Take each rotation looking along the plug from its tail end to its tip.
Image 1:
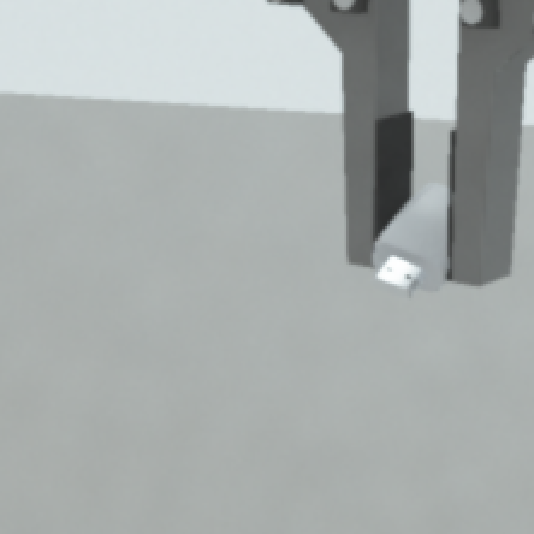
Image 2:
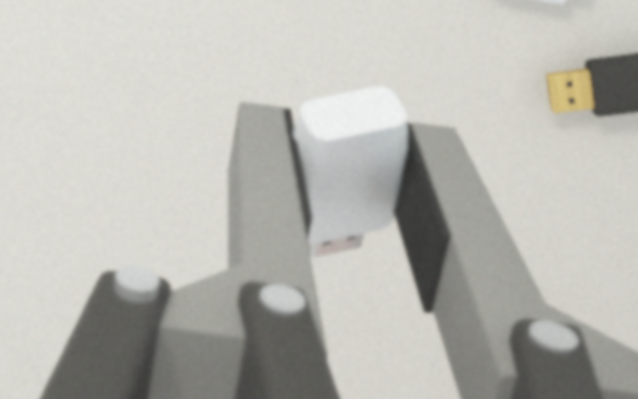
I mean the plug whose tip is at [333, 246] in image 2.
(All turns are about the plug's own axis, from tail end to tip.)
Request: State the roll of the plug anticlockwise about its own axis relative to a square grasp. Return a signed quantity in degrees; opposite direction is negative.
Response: 19
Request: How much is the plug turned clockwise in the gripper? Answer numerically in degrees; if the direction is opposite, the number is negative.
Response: -19
